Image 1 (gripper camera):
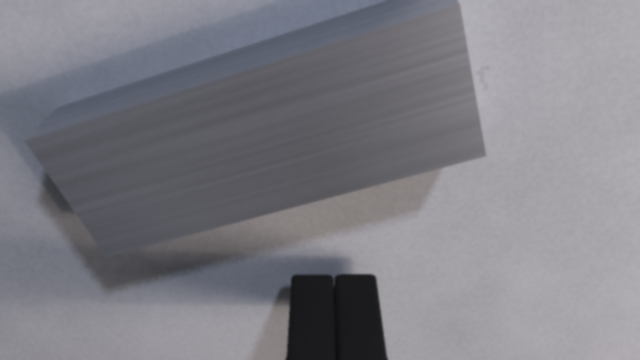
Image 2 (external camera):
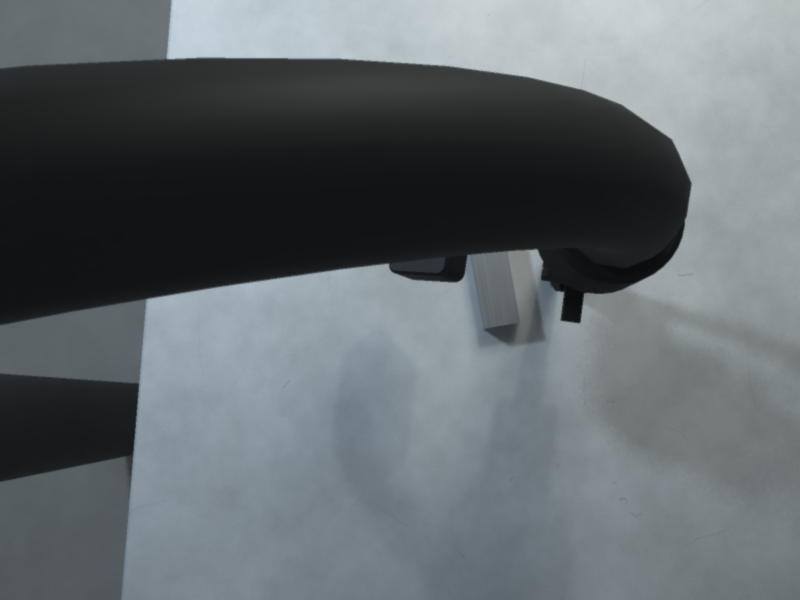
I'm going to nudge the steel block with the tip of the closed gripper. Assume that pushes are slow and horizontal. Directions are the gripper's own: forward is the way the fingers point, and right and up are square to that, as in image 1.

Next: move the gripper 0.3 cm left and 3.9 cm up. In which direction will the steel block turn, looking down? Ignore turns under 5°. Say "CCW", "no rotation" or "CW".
CCW
